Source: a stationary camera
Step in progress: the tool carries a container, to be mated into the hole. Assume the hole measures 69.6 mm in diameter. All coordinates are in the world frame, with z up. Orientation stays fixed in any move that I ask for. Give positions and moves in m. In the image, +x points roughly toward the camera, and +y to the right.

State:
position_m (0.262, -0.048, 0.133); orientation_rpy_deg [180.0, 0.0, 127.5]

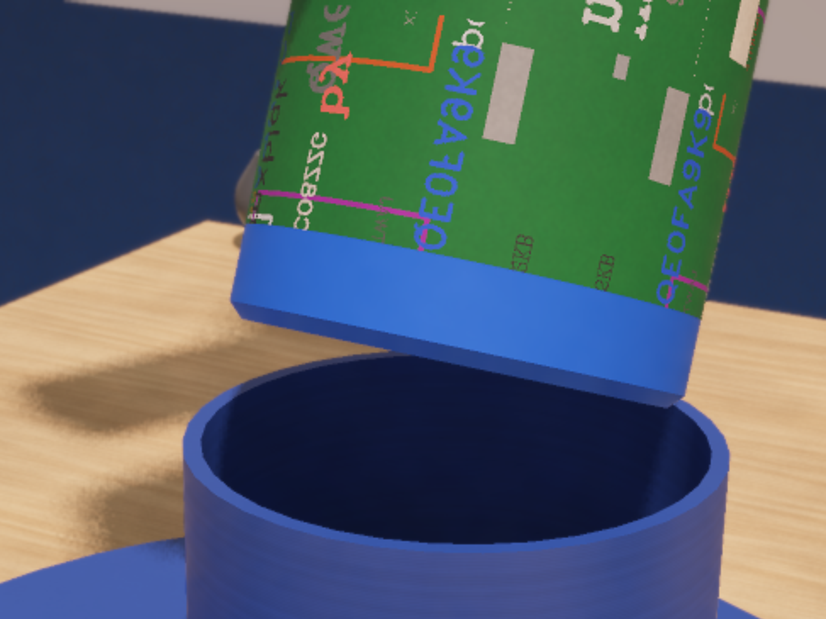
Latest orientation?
[180.0, 0.0, 127.5]
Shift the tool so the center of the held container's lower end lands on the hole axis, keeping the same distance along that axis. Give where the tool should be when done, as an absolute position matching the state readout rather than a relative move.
(0.258, -0.047, 0.133)
